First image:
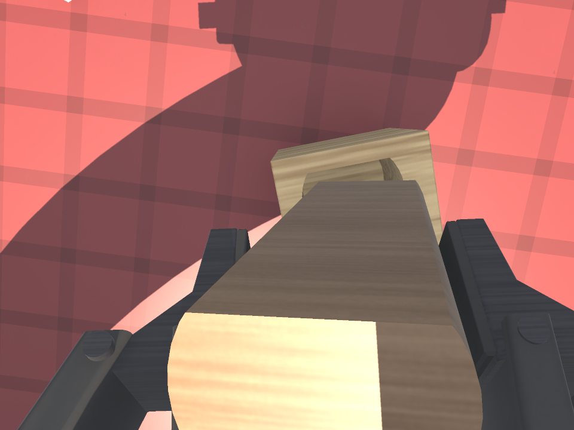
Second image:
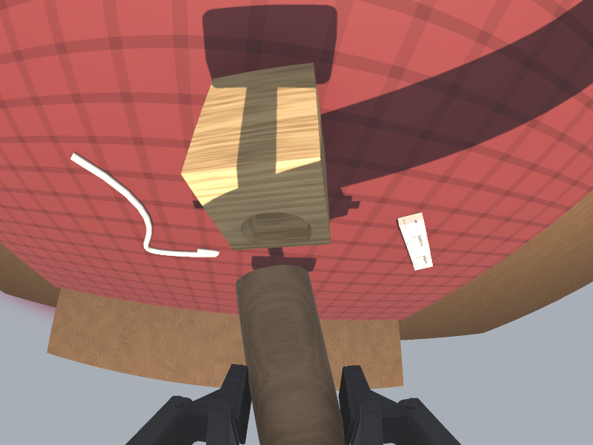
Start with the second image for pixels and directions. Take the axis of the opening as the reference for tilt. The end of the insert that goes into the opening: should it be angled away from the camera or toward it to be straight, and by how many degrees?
Toward the camera, 2.2°

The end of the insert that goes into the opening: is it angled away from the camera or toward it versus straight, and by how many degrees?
Away from the camera, 2.2°

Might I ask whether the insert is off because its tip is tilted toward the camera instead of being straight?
No

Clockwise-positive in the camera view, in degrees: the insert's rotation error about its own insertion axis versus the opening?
8.5°

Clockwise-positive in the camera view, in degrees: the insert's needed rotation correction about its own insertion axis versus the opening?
-8.5°

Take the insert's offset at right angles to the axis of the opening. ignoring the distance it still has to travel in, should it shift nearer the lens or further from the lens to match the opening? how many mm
further from the lens, 1.2 mm

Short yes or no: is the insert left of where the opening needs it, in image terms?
Yes

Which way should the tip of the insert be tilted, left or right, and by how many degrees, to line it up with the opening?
Right, 11.3 degrees

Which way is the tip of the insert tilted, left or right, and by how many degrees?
Left, 11.3 degrees

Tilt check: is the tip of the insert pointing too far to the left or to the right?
left
